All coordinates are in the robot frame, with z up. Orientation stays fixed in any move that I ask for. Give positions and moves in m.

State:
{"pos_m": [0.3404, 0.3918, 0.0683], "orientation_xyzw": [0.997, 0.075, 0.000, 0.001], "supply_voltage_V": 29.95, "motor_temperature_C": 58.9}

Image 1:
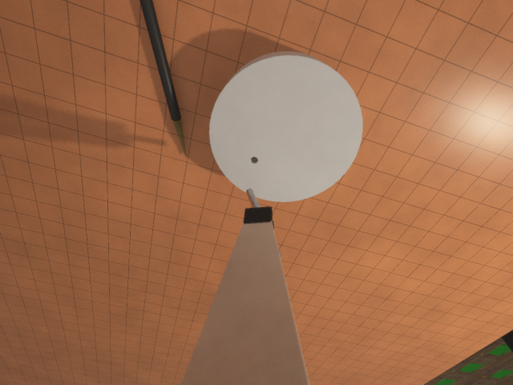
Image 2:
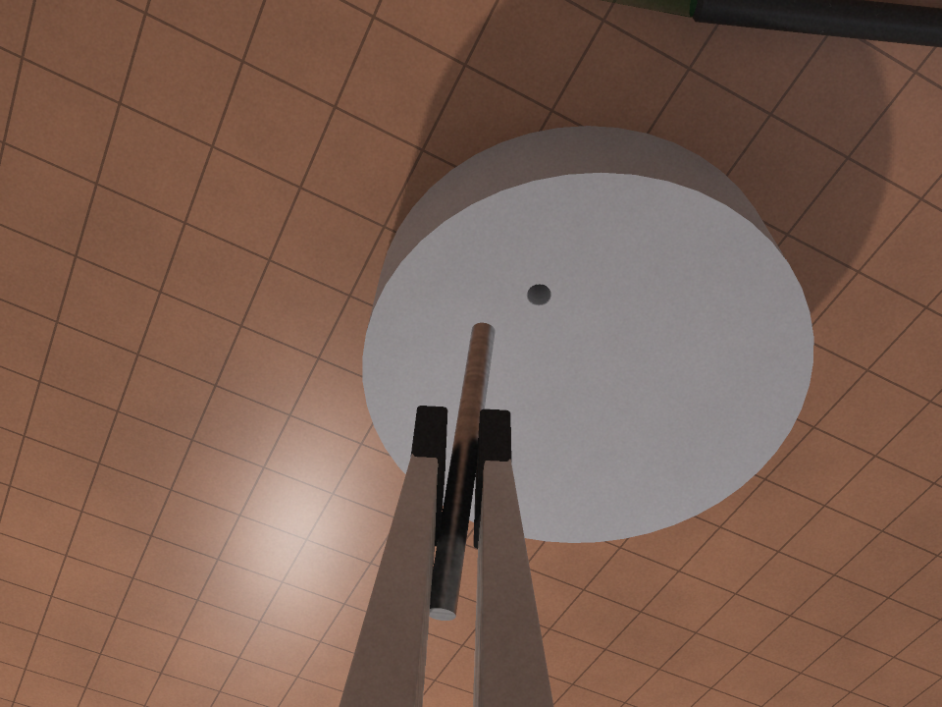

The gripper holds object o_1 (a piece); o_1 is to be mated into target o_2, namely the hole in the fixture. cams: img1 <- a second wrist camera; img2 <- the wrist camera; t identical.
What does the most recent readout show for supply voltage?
29.95 V
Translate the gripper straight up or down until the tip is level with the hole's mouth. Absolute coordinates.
[0.3404, 0.3918, 0.0484]
